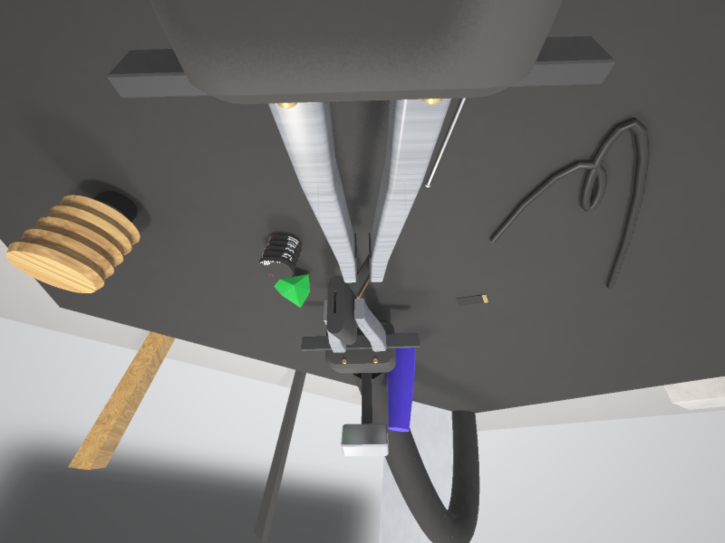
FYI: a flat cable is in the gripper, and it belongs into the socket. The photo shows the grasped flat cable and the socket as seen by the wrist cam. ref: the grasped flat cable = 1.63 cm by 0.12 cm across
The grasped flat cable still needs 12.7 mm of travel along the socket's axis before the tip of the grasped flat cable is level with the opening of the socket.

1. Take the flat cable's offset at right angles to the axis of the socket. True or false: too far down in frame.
False
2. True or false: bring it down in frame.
True
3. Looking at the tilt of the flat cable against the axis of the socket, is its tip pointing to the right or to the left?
left
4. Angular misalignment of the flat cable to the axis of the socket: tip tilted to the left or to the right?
left
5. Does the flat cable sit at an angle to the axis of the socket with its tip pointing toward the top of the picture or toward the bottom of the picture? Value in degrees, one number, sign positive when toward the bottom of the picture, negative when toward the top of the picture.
3.9
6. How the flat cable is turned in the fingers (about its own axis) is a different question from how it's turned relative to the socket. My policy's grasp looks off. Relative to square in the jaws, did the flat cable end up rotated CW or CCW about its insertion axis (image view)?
CW
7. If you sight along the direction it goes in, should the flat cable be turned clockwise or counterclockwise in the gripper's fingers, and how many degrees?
Counterclockwise, 28.3 degrees
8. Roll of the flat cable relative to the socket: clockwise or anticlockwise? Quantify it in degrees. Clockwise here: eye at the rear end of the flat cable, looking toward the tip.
clockwise, 27.4°
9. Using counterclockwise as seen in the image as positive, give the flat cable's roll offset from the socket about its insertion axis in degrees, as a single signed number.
-27.4
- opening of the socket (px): [334, 301]
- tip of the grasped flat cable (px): [363, 289]
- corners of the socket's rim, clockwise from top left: [333, 290], [336, 290], [335, 312], [332, 313]
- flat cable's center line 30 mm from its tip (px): [363, 266]
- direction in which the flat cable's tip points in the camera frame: [0.02, 0.52, 0.86]
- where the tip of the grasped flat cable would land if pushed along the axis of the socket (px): [367, 296]
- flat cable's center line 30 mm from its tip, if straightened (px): [351, 269]
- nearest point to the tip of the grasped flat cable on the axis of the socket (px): [328, 295]
